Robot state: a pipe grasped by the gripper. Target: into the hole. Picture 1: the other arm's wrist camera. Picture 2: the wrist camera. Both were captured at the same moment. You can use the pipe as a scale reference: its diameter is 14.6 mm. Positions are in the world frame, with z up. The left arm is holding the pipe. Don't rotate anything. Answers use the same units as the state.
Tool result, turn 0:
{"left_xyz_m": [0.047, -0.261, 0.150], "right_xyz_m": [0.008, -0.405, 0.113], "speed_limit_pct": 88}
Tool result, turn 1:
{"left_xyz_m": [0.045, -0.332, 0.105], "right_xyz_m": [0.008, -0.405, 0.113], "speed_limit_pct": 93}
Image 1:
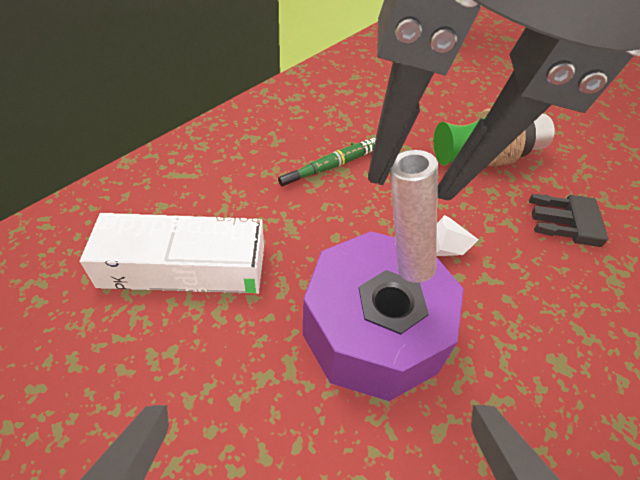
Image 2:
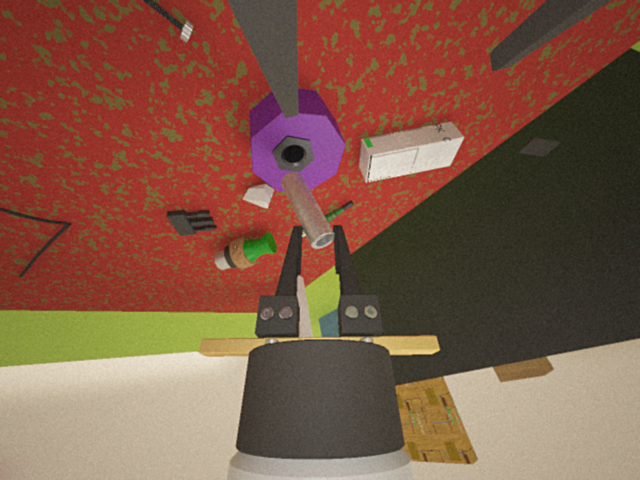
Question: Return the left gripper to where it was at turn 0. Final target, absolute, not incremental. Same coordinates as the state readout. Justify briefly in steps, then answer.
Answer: Now at [0.045, -0.332, 0.105]
Move by [0.002, 0.071, 0.045]
x: 0.045 + 0.002 = 0.047
y: -0.332 + 0.071 = -0.261
z: 0.105 + 0.045 = 0.150
Answer: [0.047, -0.261, 0.150]
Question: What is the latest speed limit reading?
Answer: 93%
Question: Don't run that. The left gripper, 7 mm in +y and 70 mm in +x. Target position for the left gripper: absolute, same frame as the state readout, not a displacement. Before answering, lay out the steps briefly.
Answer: Now at [0.045, -0.332, 0.105]
Move by [0.070, 0.007, 0.000]
x: 0.045 + 0.070 = 0.115
y: -0.332 + 0.007 = -0.325
z: 0.105 + 0.000 = 0.105
Answer: [0.115, -0.325, 0.105]
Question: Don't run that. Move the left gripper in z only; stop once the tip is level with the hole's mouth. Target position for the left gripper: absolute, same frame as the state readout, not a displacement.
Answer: [0.045, -0.332, 0.081]
